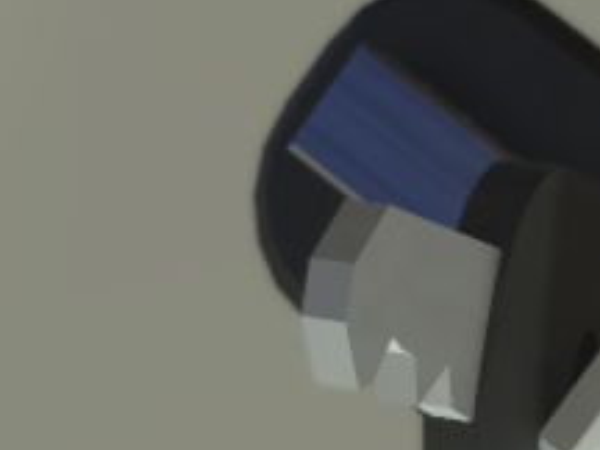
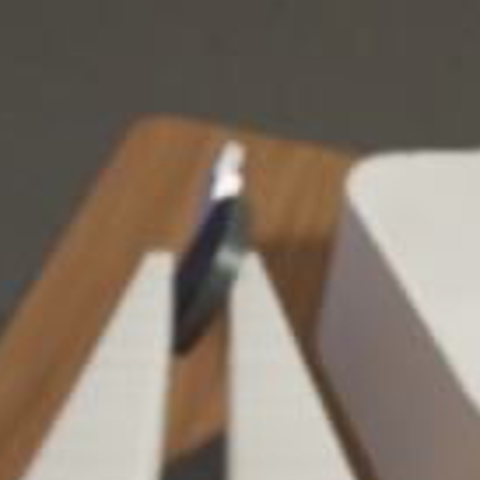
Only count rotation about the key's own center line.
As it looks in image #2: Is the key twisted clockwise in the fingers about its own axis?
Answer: yes
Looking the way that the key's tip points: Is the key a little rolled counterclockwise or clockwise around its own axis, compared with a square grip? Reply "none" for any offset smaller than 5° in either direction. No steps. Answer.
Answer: clockwise
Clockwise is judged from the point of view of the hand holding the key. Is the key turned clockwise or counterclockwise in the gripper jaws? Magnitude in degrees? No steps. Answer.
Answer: 28° clockwise
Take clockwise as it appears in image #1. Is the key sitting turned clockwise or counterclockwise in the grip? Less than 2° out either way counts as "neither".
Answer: counterclockwise
